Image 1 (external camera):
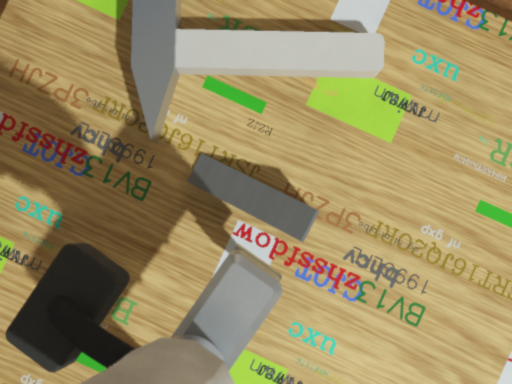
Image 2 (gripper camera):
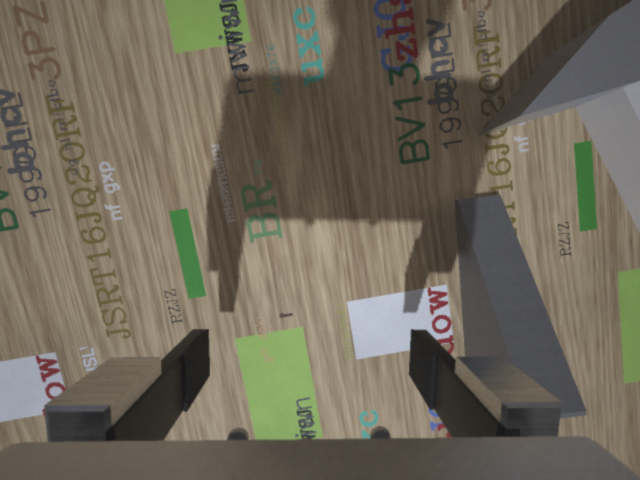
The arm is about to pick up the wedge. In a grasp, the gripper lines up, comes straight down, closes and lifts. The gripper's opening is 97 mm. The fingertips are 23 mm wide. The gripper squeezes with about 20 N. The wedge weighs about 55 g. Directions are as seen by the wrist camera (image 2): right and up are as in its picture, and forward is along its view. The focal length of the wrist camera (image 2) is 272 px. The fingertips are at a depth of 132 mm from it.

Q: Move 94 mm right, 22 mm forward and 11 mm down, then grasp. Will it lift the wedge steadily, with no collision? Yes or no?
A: Yes

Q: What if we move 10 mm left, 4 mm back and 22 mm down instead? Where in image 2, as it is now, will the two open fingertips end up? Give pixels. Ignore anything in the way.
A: (185, 403) and (391, 402)

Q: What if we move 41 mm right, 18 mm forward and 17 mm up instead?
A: (298, 307) and (472, 307)
